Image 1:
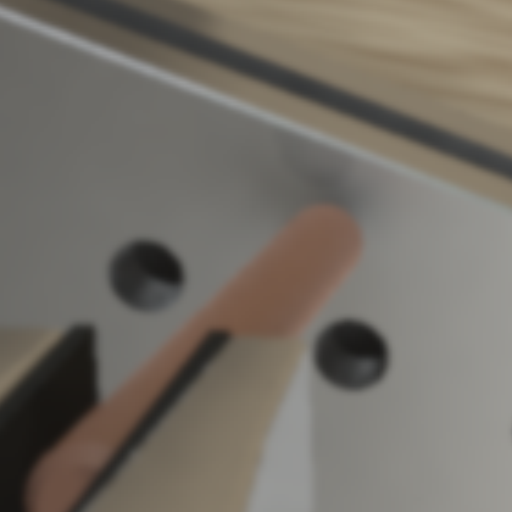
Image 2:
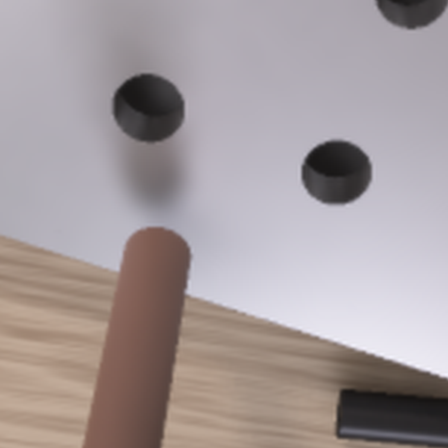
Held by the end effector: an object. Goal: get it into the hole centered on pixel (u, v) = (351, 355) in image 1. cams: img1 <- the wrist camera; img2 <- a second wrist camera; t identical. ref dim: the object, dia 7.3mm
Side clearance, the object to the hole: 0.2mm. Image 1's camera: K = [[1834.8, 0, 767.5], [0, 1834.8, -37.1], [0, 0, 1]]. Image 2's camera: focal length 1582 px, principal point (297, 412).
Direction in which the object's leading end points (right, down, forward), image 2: [0.05, -0.67, 0.74]
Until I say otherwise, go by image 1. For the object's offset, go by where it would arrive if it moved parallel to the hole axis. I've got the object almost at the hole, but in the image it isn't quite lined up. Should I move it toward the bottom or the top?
bottom
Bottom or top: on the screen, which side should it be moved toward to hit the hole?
bottom
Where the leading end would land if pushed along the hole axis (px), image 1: (340, 221)
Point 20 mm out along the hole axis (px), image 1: (292, 454)
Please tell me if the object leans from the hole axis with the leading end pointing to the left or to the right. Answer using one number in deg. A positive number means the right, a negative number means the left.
-3
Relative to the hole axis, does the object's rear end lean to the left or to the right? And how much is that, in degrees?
Right, 3°
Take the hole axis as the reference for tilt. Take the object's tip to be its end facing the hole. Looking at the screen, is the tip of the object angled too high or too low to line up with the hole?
Too low
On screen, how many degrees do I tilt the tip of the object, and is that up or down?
8°, up
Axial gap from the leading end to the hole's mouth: 4.9 mm
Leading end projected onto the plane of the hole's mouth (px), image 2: (161, 227)
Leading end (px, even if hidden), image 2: (158, 248)
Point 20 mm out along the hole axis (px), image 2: (132, 194)
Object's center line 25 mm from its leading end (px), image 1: (256, 316)
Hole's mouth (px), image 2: (148, 108)
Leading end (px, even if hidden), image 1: (326, 240)
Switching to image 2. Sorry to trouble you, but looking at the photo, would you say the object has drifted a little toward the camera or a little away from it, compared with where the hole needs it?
away
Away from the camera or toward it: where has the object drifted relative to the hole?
Away from it
